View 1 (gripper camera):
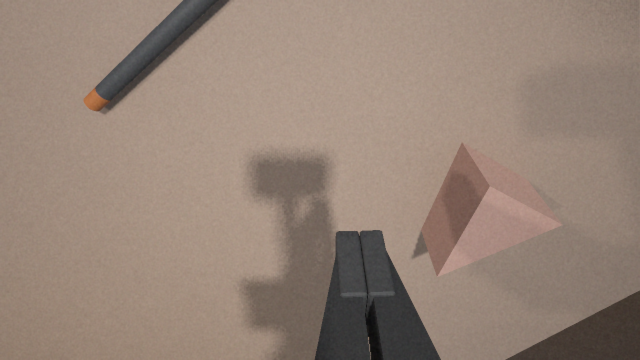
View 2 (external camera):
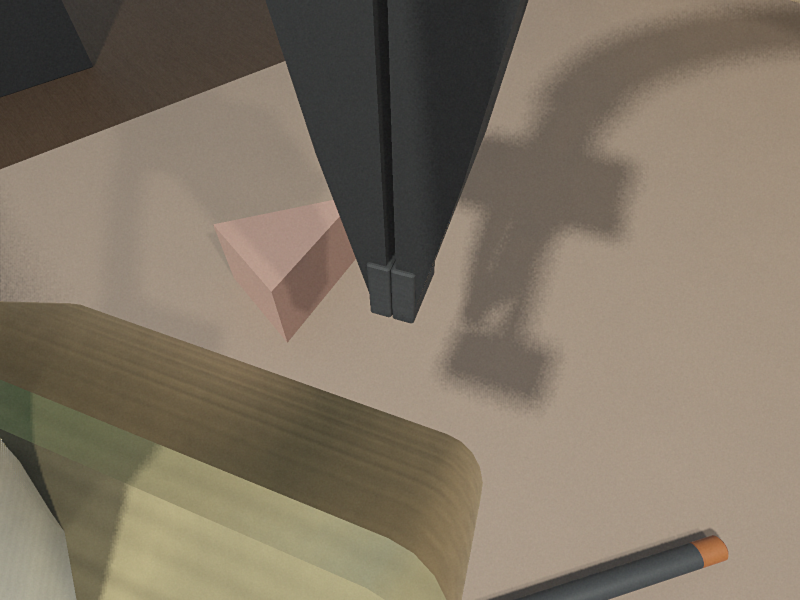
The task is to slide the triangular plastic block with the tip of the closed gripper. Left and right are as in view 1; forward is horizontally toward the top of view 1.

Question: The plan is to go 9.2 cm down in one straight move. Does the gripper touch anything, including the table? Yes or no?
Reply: No
